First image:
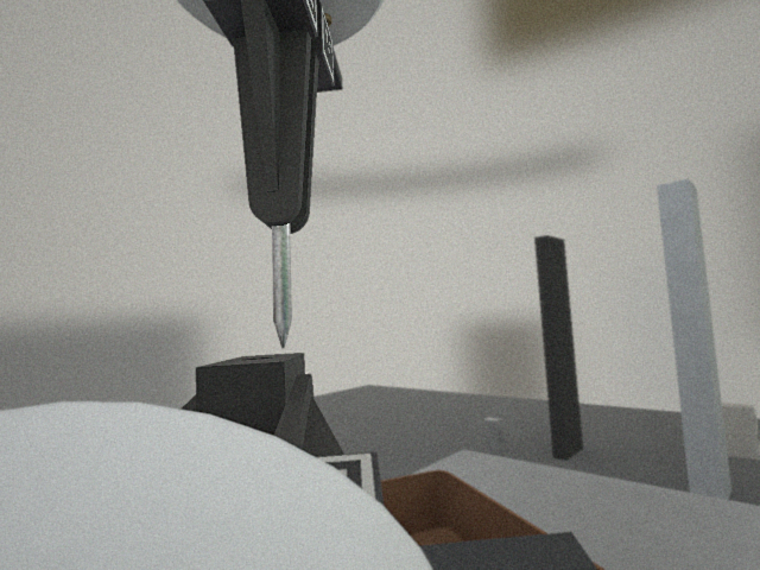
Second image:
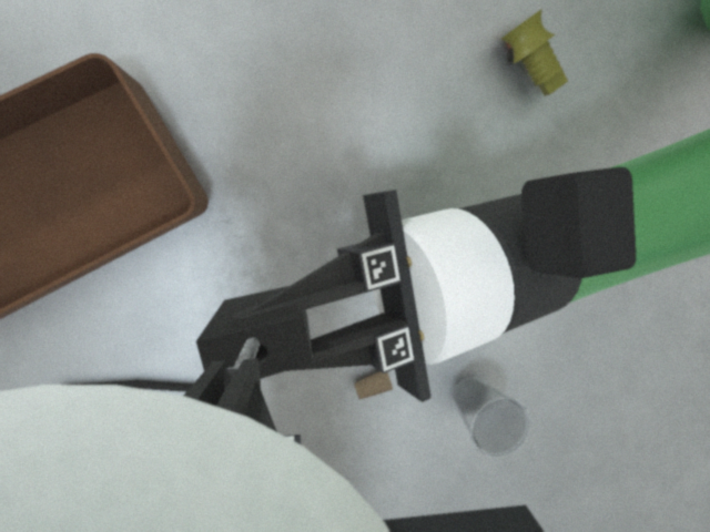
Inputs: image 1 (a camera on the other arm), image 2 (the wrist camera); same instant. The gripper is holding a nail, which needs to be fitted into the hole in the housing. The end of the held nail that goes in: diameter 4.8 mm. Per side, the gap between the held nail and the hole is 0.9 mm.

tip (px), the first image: [283, 348]
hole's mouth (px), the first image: [256, 358]
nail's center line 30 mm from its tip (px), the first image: [281, 234]
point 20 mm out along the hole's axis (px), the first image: [254, 280]
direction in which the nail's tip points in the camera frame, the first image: [0.05, 0.99, -0.15]
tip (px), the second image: [255, 337]
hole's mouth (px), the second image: [258, 353]
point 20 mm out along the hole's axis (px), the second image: [253, 376]
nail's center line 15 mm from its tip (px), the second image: [248, 353]
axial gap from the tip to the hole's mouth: 2 mm
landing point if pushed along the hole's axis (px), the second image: [255, 335]
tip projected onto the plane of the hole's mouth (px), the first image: [283, 357]

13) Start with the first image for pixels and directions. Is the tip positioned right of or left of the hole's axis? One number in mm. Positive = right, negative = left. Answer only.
7

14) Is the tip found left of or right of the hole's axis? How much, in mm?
right, 7 mm

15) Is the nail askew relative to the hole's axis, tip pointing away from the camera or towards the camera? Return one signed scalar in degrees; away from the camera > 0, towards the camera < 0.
-2.8

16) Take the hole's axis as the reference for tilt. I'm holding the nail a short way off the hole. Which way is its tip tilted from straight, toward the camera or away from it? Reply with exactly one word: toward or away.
toward

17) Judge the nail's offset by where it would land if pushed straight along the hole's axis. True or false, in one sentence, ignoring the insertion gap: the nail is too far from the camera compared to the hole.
False, it is not too far from the camera.

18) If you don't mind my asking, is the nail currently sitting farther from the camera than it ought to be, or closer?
closer

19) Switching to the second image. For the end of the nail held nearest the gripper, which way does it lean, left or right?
left

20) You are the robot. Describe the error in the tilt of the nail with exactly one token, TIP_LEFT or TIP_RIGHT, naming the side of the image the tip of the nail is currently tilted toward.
TIP_RIGHT
